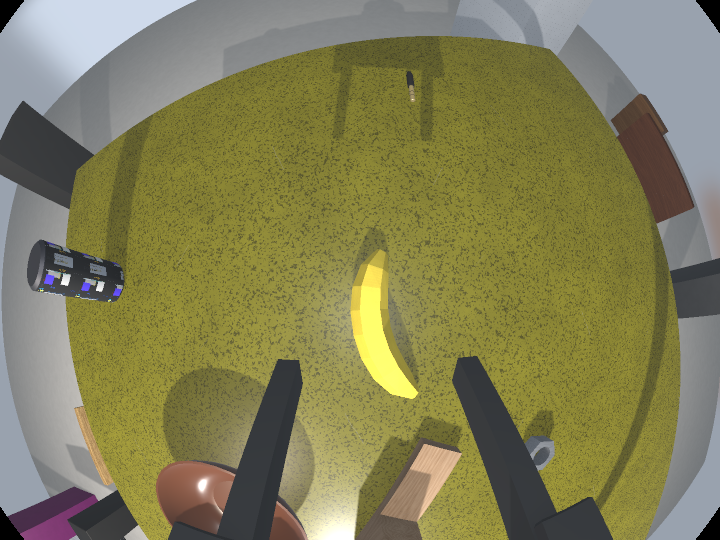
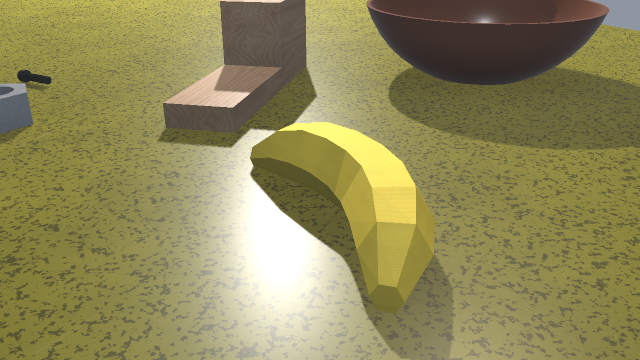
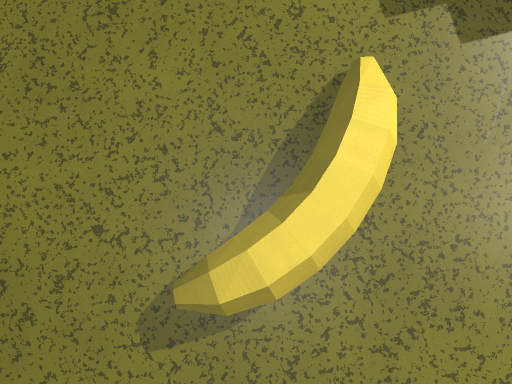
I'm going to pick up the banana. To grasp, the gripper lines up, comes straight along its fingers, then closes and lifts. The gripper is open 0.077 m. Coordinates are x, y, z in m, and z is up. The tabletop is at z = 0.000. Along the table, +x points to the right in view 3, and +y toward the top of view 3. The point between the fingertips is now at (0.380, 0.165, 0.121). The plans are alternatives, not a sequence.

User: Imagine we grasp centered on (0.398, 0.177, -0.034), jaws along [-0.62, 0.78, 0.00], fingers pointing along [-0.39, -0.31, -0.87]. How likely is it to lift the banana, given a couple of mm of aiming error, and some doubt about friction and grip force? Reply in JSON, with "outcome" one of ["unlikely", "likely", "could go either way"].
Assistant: {"outcome": "unlikely"}

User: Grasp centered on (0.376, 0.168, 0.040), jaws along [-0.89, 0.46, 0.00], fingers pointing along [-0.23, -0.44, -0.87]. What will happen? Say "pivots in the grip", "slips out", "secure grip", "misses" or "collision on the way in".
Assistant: misses

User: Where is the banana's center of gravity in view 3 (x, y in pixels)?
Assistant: (311, 199)

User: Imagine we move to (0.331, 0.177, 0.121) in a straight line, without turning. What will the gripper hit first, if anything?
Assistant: Nothing

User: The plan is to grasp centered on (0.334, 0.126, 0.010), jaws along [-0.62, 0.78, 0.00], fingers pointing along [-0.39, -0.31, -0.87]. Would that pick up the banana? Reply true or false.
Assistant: true

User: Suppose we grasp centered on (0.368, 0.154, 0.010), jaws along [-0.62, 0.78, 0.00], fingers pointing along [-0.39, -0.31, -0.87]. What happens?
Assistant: It's held firmly, and lifts cleanly.
